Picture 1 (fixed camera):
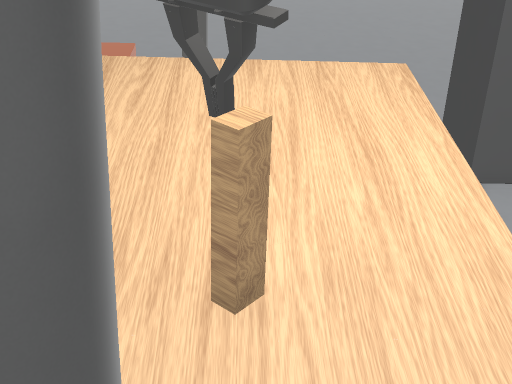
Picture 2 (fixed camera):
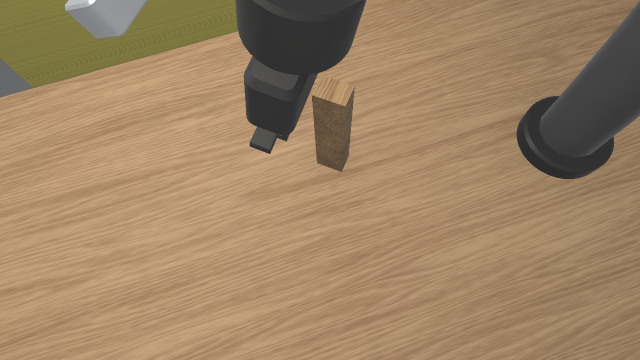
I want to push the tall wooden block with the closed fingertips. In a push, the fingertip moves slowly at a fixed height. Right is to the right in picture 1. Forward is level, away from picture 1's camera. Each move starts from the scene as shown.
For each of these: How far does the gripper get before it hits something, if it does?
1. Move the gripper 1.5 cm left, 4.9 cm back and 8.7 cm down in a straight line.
About 3.0 cm
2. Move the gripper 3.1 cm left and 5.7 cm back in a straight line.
All the way
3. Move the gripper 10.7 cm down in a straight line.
About 4.8 cm
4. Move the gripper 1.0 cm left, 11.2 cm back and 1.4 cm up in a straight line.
About 3.9 cm
